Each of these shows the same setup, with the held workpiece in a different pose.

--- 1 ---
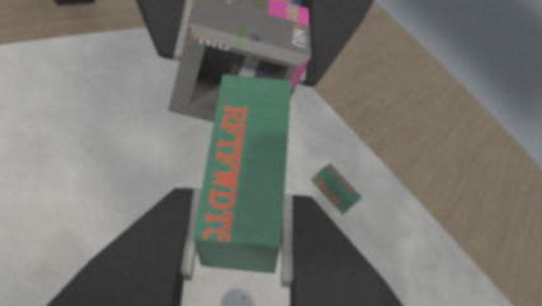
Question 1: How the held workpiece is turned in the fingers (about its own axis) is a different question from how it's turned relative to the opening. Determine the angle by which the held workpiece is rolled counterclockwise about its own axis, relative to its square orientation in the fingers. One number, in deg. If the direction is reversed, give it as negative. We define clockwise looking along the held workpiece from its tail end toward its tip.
0
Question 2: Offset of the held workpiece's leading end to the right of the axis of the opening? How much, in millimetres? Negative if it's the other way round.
+6.3
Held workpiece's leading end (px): [256, 98]
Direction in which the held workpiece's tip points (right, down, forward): [0.08, -0.75, 0.66]

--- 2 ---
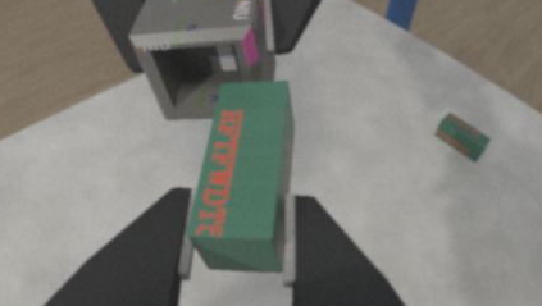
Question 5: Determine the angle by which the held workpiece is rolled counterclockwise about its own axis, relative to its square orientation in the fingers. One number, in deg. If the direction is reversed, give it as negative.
+11
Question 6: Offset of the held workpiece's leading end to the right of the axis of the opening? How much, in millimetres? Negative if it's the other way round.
+18.6
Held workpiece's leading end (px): [259, 104]
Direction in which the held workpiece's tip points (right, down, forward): [0.10, -0.70, 0.71]

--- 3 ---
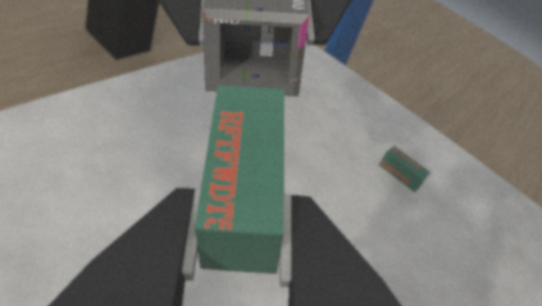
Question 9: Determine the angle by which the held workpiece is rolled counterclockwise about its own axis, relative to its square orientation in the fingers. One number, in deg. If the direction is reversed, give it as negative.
0
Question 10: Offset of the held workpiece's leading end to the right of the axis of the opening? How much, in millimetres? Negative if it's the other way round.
0.0
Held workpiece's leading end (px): [250, 110]
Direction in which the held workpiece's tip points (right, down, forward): [0.03, -0.63, 0.77]

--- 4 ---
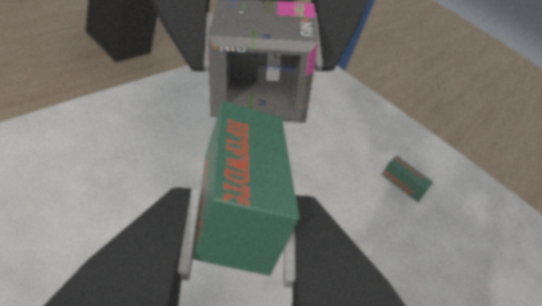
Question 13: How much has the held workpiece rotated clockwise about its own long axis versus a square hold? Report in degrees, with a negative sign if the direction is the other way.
+15
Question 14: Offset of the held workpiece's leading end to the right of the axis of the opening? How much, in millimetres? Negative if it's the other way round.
-4.8
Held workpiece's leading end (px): [243, 135]
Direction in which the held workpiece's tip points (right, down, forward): [-0.04, -0.39, 0.92]

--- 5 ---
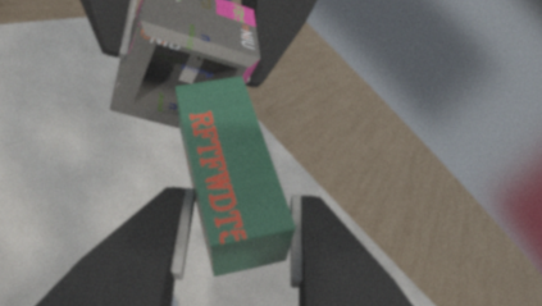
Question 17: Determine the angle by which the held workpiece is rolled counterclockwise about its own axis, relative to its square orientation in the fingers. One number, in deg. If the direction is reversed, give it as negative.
-1
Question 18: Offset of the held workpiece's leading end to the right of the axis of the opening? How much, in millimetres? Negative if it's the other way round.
+7.8
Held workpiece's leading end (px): [209, 103]
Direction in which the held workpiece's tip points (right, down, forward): [-0.27, -0.70, 0.66]

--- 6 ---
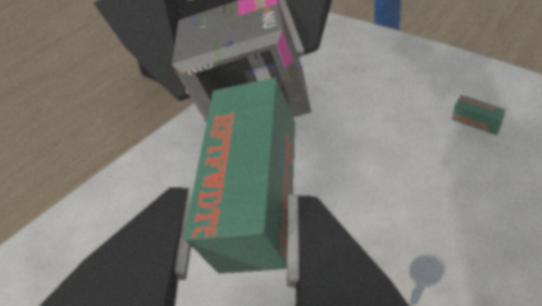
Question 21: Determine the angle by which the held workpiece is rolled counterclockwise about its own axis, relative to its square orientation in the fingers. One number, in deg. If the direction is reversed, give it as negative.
+22
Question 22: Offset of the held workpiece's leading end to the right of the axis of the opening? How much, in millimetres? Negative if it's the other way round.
+2.9
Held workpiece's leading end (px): [255, 106]
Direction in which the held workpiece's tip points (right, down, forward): [0.07, -0.68, 0.73]
